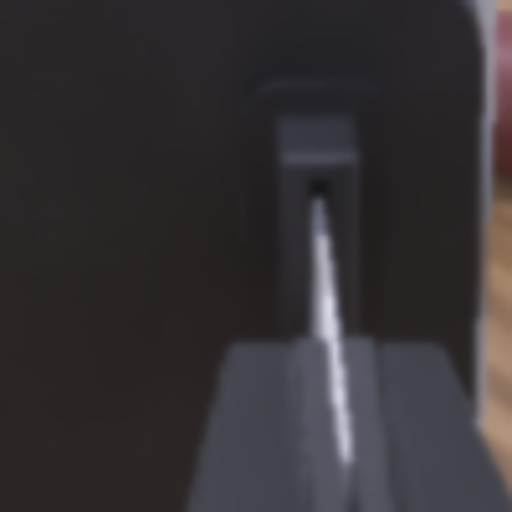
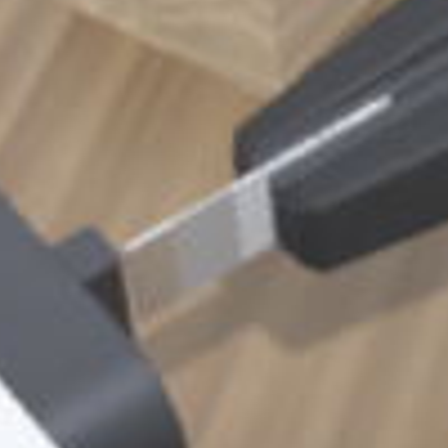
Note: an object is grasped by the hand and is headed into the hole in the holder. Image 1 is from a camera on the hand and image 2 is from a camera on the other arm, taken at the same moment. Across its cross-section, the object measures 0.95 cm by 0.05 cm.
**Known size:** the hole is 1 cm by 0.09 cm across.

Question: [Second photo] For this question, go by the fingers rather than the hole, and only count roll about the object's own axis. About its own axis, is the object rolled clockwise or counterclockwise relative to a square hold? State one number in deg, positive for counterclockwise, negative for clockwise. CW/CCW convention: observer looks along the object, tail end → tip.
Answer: 1.7

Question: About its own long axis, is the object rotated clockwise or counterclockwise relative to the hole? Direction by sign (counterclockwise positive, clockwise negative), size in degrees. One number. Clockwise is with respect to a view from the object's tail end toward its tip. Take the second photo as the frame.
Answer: 0.0
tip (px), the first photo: (318, 269)
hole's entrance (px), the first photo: (320, 256)
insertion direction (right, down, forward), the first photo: [0.00, -0.43, 0.90]
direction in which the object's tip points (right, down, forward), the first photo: [0.00, -0.43, 0.90]
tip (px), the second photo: (132, 285)
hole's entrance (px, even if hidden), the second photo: (116, 292)
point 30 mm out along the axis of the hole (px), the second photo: (419, 115)
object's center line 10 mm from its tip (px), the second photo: (237, 224)
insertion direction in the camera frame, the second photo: [-0.73, 0.45, -0.51]
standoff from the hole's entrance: 1.3 mm
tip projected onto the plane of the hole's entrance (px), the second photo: (118, 294)
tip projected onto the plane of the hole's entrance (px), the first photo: (317, 257)

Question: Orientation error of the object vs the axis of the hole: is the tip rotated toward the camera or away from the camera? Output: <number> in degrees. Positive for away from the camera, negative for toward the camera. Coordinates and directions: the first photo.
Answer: 0.0
